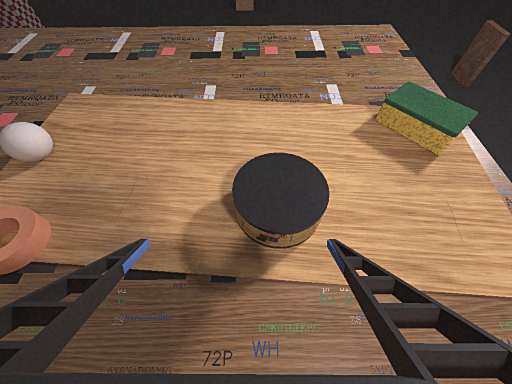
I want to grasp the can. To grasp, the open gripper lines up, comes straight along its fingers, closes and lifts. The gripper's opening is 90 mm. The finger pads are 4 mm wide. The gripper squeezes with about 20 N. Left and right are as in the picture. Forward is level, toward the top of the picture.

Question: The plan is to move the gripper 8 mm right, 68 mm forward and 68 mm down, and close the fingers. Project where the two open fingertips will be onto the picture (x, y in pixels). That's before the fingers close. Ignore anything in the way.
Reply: (205, 200) and (305, 200)

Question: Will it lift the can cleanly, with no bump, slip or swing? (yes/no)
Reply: no

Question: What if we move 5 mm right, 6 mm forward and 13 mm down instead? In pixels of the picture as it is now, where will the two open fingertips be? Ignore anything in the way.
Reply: (169, 241) and (328, 242)

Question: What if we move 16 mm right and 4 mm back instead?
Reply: (180, 250) and (361, 250)
